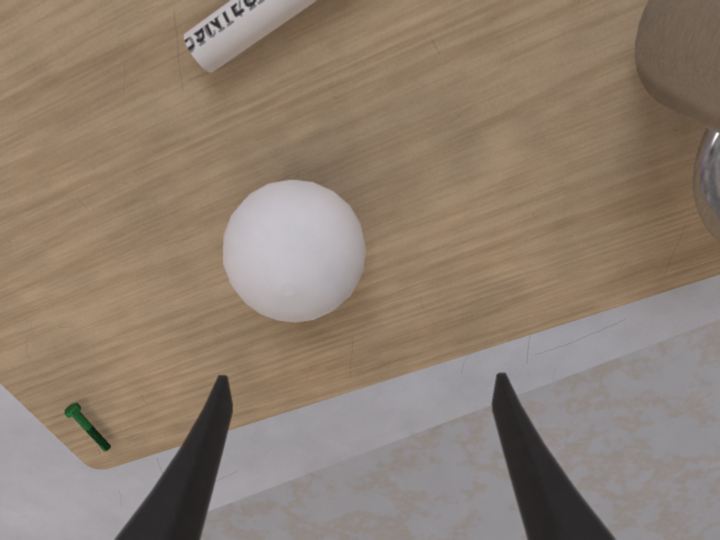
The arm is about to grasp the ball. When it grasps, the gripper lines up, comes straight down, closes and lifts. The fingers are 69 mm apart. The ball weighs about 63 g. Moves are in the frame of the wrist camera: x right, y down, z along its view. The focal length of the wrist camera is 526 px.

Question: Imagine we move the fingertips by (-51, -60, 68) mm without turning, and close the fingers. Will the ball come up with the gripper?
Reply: No.

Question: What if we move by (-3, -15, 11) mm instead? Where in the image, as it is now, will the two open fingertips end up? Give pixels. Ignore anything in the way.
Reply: (231, 328) and (474, 326)

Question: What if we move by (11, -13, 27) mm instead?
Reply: (288, 330) and (507, 328)
